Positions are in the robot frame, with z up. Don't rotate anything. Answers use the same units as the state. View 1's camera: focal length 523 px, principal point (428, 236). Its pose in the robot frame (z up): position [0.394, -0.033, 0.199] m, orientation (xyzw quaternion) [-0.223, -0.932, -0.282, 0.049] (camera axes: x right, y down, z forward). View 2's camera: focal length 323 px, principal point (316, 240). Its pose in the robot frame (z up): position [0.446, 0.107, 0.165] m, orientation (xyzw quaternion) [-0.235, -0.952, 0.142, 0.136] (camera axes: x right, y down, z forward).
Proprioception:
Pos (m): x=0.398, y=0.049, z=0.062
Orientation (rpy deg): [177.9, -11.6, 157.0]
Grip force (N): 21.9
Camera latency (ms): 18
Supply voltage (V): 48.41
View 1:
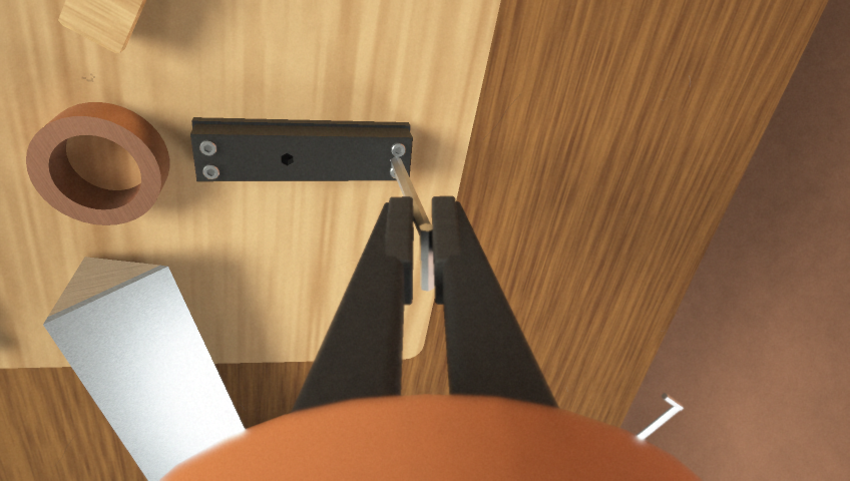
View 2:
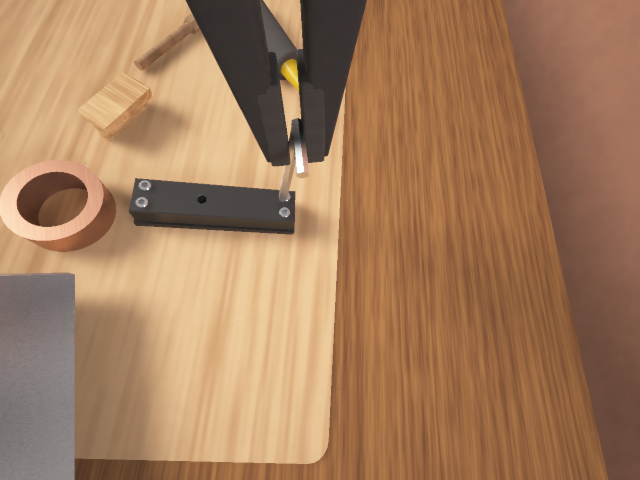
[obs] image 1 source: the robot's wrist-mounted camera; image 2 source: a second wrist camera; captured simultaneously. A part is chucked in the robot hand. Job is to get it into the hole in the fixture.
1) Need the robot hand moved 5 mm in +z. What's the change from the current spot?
x=0.000, y=0.000, z=0.005
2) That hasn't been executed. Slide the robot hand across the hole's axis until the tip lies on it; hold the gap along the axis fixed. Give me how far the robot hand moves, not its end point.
x=0.035, y=-0.018, z=0.000
